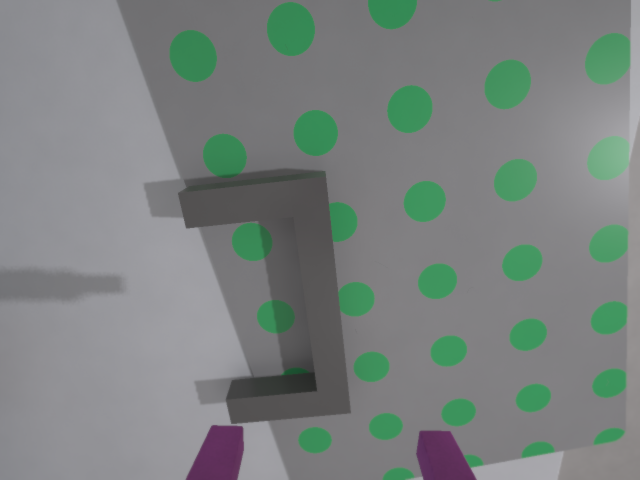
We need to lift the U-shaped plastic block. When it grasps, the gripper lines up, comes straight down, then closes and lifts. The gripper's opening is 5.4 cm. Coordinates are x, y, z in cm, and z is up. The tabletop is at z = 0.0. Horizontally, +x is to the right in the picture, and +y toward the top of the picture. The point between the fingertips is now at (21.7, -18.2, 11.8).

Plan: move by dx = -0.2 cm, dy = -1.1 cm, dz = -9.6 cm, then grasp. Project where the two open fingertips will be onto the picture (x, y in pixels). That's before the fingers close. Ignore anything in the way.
(273, 313) and (370, 316)

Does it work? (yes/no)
no
